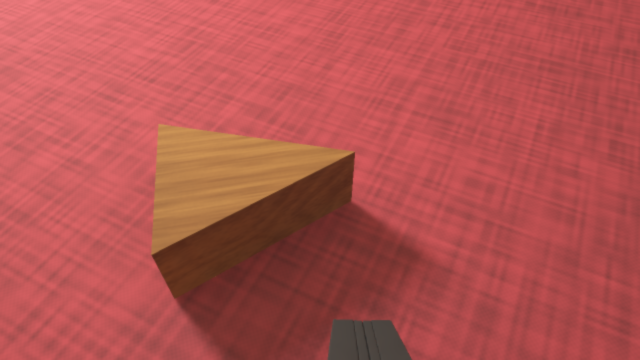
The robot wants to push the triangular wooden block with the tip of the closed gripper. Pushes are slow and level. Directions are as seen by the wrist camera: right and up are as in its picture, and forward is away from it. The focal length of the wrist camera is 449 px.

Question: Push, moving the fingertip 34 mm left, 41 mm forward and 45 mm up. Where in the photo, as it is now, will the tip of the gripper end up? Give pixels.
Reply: (258, 189)

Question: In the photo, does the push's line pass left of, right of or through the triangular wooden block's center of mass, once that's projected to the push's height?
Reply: Right of it

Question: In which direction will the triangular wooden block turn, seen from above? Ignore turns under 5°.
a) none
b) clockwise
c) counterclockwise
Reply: c
